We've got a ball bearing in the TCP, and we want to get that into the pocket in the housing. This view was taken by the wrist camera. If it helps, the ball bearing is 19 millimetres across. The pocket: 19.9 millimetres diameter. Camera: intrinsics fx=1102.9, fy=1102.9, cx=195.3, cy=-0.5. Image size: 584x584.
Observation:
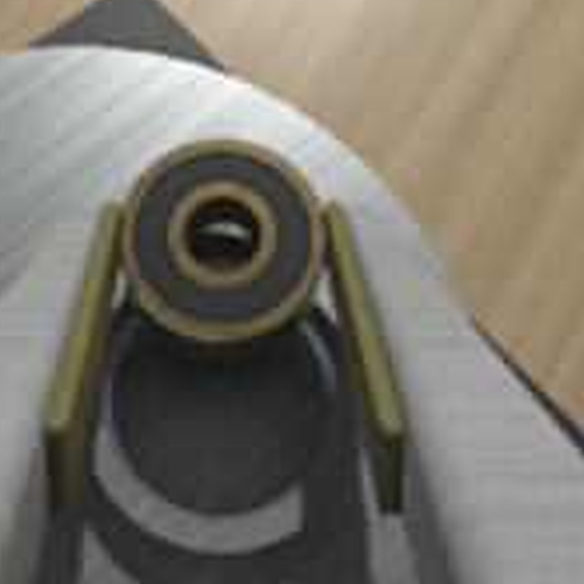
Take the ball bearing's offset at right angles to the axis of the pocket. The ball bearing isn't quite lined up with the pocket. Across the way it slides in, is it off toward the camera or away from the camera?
away
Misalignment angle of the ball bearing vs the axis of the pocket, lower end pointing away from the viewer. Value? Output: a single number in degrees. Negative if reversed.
1
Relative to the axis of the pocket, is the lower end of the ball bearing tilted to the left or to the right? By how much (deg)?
Right, 2°
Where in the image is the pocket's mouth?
(220, 396)
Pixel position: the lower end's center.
(222, 261)
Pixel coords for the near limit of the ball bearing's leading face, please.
(211, 361)
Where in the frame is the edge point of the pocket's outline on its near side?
(207, 515)
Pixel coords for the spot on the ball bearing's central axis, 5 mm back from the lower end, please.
(222, 244)
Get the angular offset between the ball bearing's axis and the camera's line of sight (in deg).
18°
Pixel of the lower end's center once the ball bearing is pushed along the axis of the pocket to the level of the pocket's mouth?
(222, 262)
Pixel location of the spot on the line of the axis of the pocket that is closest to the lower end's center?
(220, 394)
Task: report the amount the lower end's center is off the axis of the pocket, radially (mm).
12 mm
